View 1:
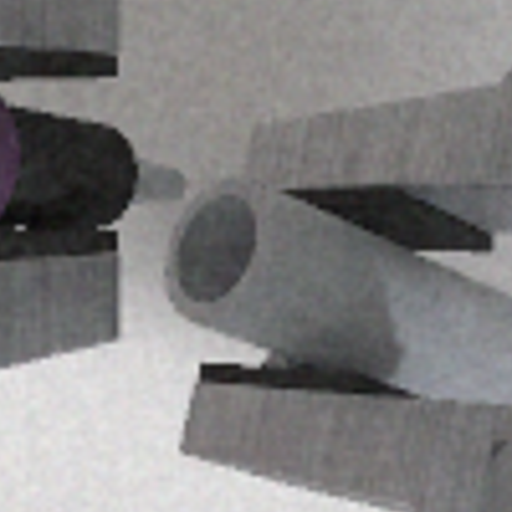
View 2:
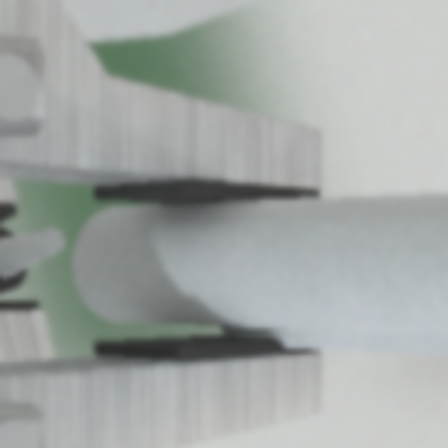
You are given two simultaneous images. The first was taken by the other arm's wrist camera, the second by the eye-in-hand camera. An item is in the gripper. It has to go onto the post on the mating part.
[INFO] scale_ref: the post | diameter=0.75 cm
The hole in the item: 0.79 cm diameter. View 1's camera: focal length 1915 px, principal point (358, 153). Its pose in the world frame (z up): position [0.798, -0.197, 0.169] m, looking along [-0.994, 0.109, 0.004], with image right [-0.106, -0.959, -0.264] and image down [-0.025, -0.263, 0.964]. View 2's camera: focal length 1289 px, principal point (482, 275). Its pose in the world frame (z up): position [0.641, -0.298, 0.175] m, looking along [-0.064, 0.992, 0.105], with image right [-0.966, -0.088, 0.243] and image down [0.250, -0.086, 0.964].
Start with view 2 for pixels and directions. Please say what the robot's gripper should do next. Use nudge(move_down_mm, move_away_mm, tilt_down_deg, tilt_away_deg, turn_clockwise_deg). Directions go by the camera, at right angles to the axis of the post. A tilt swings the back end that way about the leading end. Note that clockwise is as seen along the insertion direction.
nudge(-4.1, -0.1, -11, 12, 0)
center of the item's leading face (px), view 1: (215, 248)
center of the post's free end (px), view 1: (173, 185)
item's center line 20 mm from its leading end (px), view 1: (401, 323)
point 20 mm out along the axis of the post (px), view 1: (346, 206)
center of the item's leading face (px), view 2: (119, 264)
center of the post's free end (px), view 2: (55, 239)
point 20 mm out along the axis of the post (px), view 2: (217, 184)
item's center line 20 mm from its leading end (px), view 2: (271, 263)
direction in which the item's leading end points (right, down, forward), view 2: [-0.82, 0.00, 0.58]
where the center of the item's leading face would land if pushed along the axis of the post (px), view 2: (71, 279)
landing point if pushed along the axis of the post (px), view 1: (157, 243)
